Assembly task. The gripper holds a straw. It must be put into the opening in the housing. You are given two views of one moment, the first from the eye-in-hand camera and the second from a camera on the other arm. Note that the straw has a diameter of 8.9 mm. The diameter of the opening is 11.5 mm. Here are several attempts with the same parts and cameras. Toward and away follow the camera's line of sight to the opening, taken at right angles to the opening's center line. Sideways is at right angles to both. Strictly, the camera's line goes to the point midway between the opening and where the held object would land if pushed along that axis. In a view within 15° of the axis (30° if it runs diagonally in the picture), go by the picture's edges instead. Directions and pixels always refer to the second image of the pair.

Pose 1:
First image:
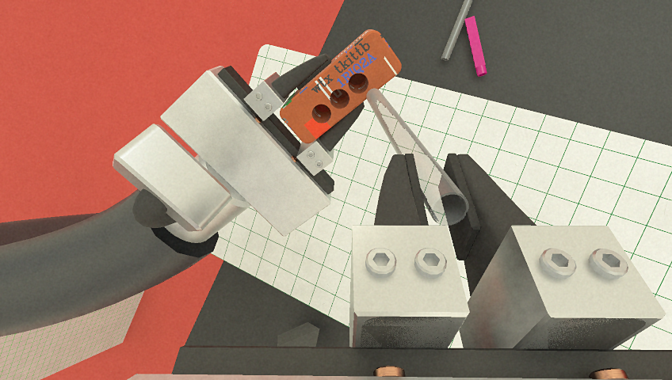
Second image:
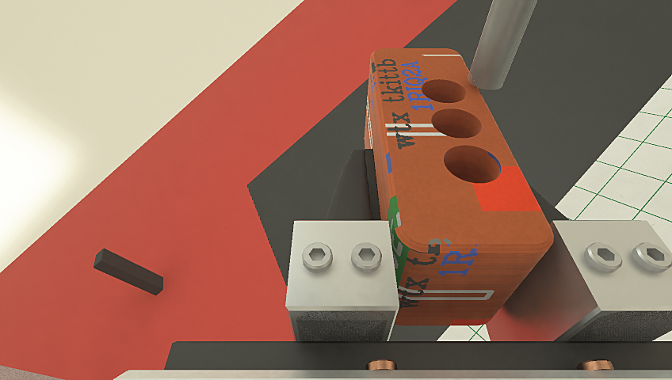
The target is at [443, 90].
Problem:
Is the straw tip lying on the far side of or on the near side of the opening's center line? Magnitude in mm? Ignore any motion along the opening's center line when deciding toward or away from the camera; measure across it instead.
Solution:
far side, 7 mm

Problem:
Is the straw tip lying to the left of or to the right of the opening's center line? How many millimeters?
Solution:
right, 9 mm
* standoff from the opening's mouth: 1 mm

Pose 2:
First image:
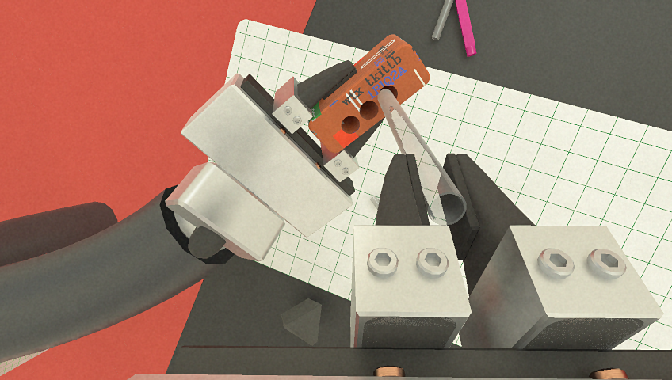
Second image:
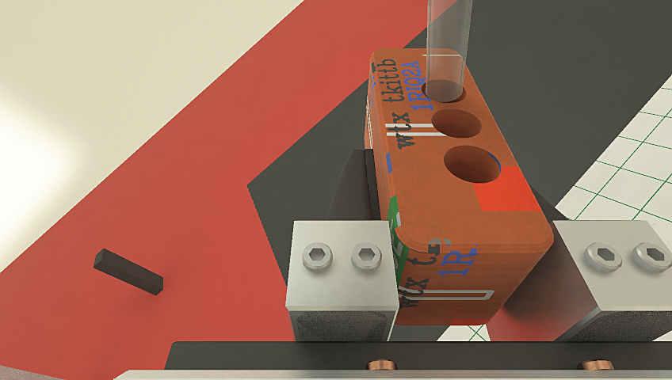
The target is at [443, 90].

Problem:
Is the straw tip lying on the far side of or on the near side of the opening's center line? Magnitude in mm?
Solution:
near side, 2 mm
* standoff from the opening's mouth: 1 mm
